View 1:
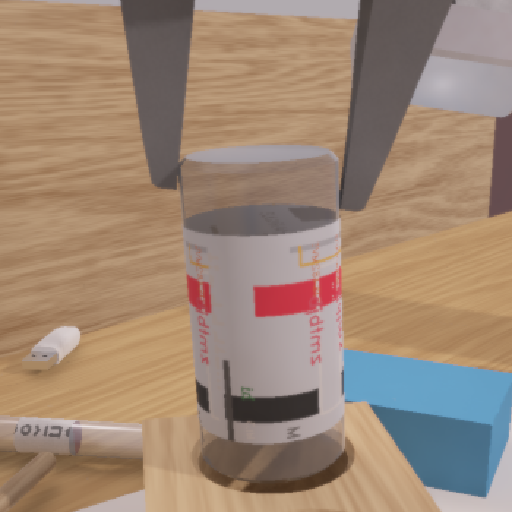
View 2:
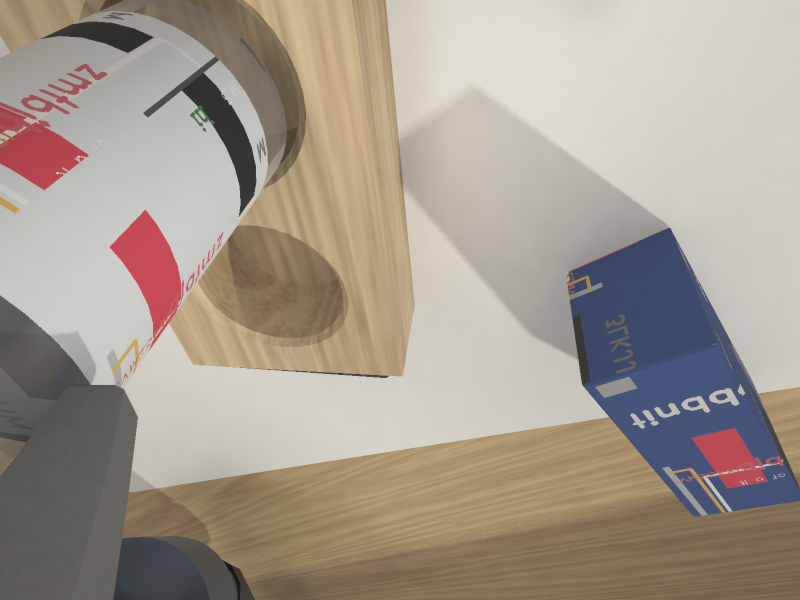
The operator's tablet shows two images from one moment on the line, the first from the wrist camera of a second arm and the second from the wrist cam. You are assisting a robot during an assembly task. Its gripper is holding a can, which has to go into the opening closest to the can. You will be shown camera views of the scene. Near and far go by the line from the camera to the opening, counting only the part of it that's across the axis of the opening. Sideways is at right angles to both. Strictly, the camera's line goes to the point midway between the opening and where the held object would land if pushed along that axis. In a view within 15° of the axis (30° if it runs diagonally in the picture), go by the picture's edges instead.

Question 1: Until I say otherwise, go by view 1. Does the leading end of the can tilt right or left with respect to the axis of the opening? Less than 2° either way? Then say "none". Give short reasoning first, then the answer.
Leading end at (273, 450)
50 mm back along its center line: (264, 283)
If it were straight, that would be at (273, 282)
The difference has a component of 8.3 px left
At about 3.73 px/mm, that's 8.3 / 3.73 = 2.2 mm
Its back end leans asin(2.2 / 50) = 3° that way, so its leading end points right
=> Right
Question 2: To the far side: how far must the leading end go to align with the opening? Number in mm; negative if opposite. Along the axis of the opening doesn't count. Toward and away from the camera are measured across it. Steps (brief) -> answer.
View 1: leading end at (273, 450), opening at (273, 451)
View 2: leading end at (194, 104), opening at (194, 96)
Let g be the gap along the axis, d the offset away from view 1's camera, and s the offset to the right in view 1
s ≈ 0.1 mm
In view 1 it looks 0.3 mm out along the axis: 0.89 g + 0.46 d = 0.3
In view 2 it looks 1.1 mm out along the axis: 0.59 g - 0.54 d - 0.6 s = 1.1
Solving: g = 0.9 mm, d = -1.1 mm
=> +1.1
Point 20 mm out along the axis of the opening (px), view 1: (273, 387)
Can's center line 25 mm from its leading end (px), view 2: (127, 163)
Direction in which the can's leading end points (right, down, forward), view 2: [0.18, -0.69, 0.70]
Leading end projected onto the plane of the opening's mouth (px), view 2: (196, 102)
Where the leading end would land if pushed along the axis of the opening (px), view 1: (273, 453)
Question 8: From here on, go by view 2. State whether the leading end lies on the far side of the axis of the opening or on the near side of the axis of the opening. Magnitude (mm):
Far side, 0.7 mm
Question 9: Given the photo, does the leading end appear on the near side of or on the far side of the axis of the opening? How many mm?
Far side, 0.7 mm
